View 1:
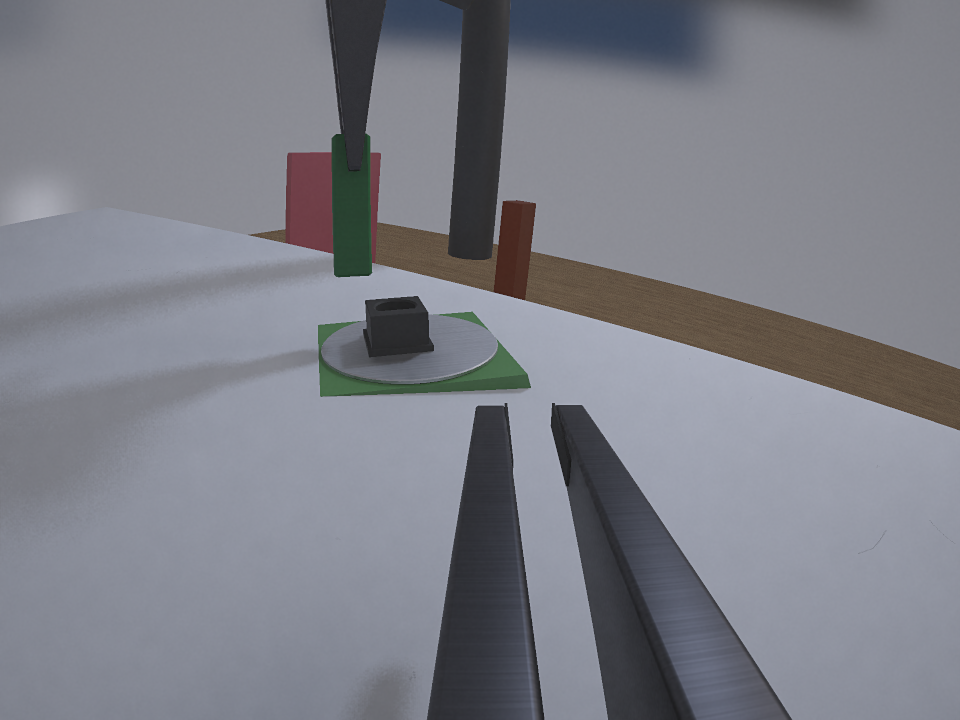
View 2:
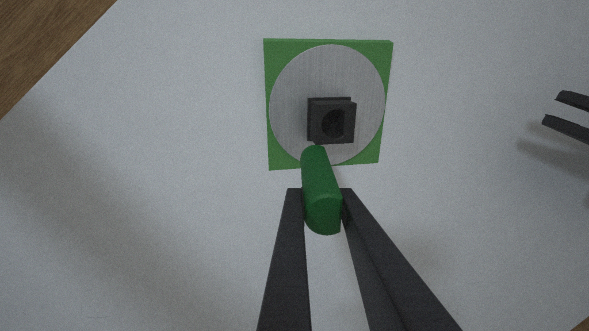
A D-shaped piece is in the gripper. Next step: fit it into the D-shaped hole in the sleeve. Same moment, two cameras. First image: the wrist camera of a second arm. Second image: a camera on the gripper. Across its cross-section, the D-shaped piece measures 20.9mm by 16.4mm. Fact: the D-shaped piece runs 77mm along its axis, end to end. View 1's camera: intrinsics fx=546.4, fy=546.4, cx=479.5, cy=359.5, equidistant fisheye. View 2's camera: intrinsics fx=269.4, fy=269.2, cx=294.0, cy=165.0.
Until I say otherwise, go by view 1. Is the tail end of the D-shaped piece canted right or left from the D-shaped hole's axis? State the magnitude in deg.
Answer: right, 0.7 degrees
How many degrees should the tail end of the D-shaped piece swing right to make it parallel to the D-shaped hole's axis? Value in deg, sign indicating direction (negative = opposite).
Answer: -0.7
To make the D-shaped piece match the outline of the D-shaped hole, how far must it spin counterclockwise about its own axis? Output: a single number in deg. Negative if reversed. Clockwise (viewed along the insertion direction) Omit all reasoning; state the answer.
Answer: 0.0
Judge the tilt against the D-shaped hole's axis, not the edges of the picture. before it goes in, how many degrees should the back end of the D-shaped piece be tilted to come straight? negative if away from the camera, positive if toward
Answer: +10.7°
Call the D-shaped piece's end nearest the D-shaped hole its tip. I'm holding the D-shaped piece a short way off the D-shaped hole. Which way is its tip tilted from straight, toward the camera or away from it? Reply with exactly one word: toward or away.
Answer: toward
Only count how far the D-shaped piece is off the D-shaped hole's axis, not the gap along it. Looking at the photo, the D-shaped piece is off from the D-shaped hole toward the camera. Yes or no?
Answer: No
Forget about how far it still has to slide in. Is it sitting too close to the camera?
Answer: No
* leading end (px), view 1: (353, 276)
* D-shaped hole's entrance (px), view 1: (395, 305)
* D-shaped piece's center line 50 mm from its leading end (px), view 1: (351, 184)
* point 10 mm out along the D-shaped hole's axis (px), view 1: (394, 287)
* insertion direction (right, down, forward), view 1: [-0.02, 0.92, 0.40]
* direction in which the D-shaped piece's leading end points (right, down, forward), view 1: [0.01, 0.98, 0.22]
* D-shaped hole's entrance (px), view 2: (336, 124)
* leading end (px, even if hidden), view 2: (315, 158)
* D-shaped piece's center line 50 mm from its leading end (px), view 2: (322, 189)
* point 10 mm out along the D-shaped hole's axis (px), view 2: (340, 128)
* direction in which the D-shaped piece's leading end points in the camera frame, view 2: [0.00, -0.35, 0.94]
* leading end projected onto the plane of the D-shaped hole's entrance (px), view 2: (310, 152)
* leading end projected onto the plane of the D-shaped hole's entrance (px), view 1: (354, 298)
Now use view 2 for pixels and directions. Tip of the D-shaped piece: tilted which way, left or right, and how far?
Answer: 10.6° to the right
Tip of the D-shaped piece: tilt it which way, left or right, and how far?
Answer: 10.6° to the left
